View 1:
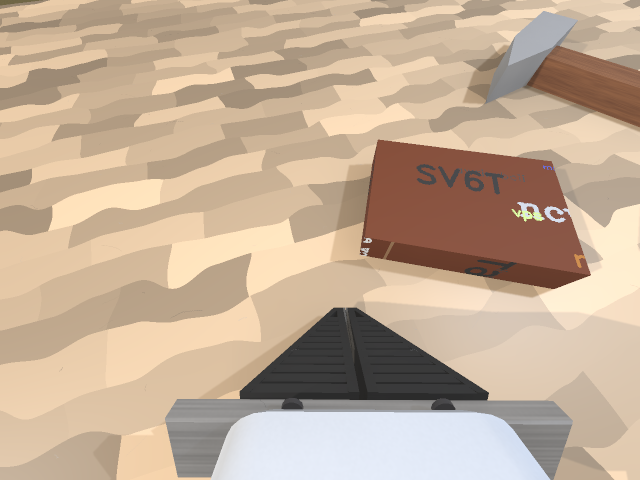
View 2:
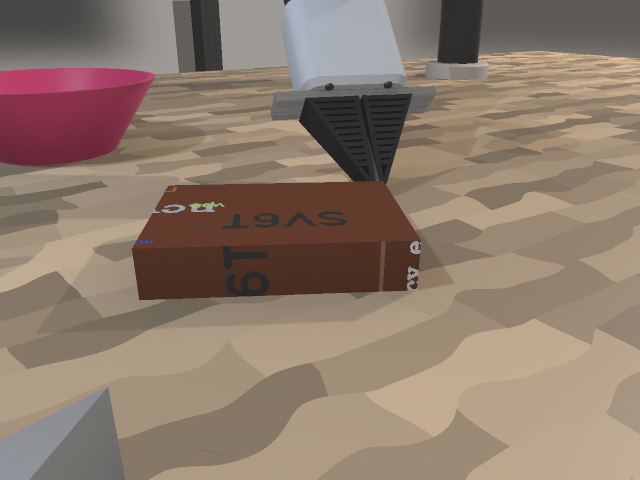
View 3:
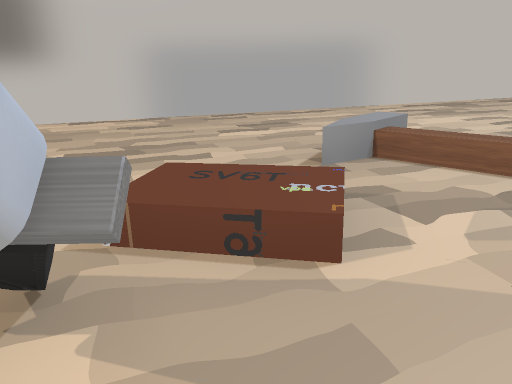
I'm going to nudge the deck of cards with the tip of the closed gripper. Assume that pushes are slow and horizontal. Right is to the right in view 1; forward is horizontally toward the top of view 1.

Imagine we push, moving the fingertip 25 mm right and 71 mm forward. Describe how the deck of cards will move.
It slides, and turns clockwise by about 30° (seen from above).
